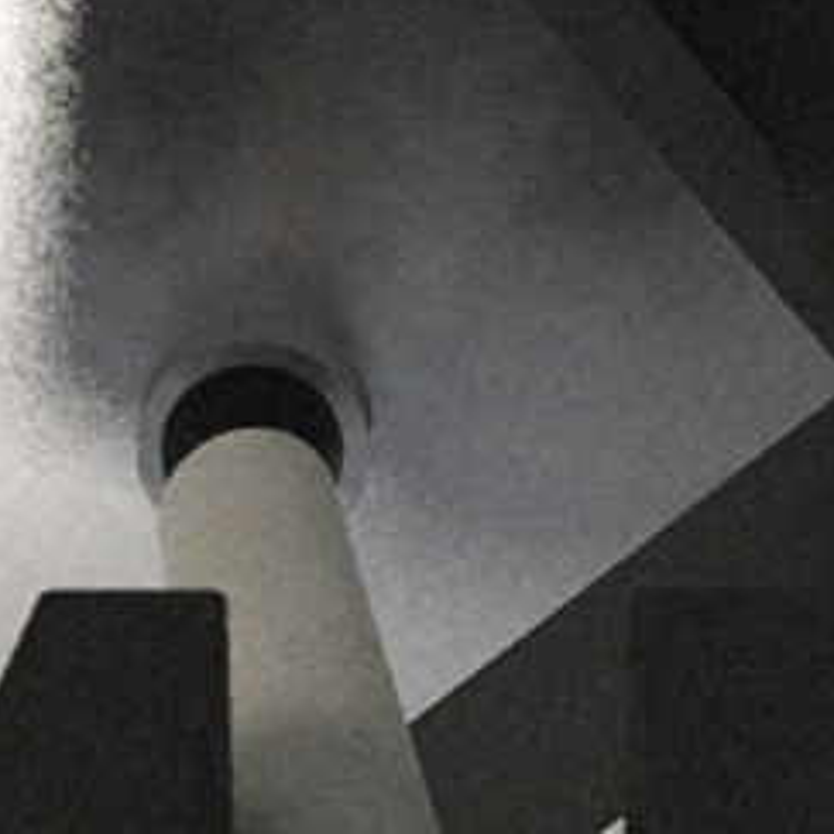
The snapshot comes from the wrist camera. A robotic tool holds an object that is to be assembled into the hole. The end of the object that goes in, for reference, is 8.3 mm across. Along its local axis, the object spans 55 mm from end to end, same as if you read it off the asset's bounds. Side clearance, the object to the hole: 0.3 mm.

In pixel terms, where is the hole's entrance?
(252, 451)

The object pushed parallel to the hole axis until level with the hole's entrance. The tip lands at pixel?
(252, 451)

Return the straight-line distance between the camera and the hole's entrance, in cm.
12.0 cm

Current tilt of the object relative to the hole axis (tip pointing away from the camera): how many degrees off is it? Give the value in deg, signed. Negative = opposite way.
3

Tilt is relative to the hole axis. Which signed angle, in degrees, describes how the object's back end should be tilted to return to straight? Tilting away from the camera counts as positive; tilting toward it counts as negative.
+3°

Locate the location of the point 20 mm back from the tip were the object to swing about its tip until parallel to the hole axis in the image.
(202, 800)

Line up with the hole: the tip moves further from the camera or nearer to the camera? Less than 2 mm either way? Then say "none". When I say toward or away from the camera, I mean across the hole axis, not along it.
none

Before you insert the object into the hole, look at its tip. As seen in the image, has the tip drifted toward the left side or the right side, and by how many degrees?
The left side, 11 degrees

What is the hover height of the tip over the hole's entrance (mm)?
4.4 mm

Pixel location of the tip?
(244, 502)

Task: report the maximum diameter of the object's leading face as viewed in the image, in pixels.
134 px

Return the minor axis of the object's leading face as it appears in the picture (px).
119 px
